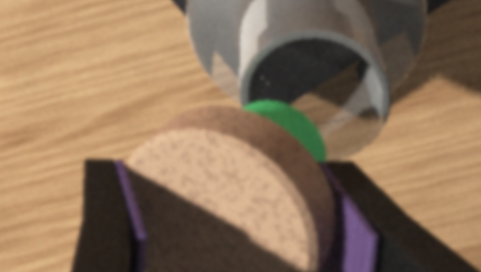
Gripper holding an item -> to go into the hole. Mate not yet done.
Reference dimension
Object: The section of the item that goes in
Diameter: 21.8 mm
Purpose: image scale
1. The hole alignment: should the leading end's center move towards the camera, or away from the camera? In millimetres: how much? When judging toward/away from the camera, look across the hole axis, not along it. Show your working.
Leading end at (276,147), hole at (314,97)
Gap along the axis ≈ 11.9 mm
Pushed straight in, it lands at (274,118)
Its miss has a component of 19.2 px away from the camera
Scale that way ≈ 5.19 px/mm
Offset = 19.2 / 5.19 = 3.7 mm
Final answer: 3.7 mm towards
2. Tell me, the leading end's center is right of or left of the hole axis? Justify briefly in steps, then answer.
Leading end at (276,147), hole at (314,97)
Gap along the axis ≈ 11.9 mm
Pushed straight in, it lands at (274,118)
Its miss has a component of 41.1 px left
Scale that way ≈ 5.86 px/mm
Offset = 41.1 / 5.86 = 7.0 mm
Final answer: left
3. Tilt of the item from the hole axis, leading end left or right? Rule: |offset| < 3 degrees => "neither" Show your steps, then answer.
Leading end at (276,147)
30 mm back along its center line: (212,225)
If it were straight, that would be at (280,239)
The difference has a component of 67.0 px left
At about 7.13 px/mm, that's 67.0 / 7.13 = 9.4 mm
Its back end leans asin(9.4 / 30) = 18° that way, so its leading end points right
Final answer: right
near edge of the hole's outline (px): (308,38)
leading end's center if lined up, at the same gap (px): (317,126)
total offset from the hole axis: 7.9 mm
